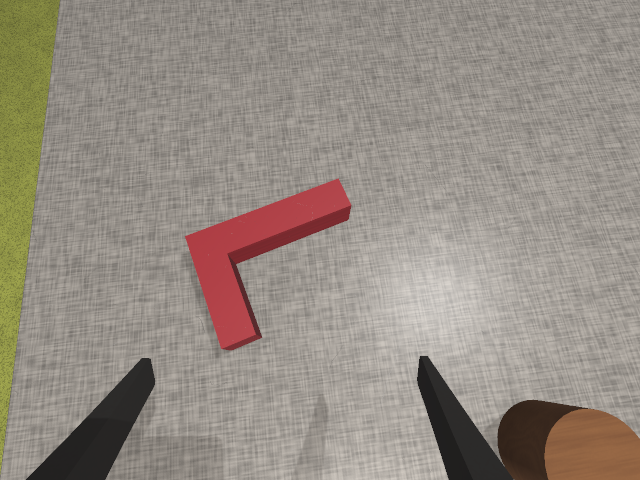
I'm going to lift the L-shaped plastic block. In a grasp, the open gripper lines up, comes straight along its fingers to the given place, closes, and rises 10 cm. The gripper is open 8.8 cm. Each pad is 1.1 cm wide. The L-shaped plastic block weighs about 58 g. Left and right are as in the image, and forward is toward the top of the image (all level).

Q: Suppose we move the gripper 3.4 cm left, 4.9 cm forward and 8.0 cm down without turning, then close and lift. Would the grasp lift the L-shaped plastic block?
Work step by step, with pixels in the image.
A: Open fingertips: [164, 278] and [317, 277]
Their height above the table: 1.3 cm
Way in: clear.
The fingers overlap it by 1.9 cm from their tips.
Width at the pads: 2.9 cm
Once gripped, the pads press on it head-on.
Weight: about 58 g
Center of mass: [258, 251]
The pads can hold that.
Answer: Yes
